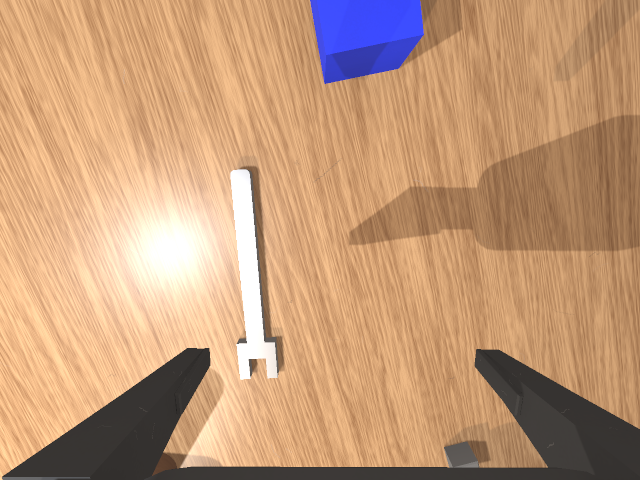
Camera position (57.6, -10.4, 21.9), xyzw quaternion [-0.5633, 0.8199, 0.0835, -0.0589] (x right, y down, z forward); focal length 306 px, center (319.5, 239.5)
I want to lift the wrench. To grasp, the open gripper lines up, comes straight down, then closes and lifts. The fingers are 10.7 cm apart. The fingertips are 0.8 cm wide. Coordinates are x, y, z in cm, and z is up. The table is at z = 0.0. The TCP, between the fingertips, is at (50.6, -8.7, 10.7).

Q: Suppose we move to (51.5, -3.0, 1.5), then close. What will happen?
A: The fingers miss it, and close on air.

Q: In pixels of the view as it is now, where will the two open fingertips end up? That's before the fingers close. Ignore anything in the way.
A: (176, 296) and (328, 296)

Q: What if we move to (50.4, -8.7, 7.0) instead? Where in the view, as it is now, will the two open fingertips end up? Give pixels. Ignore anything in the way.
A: (236, 318) and (440, 319)

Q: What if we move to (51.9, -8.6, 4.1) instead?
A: (237, 276) and (413, 277)
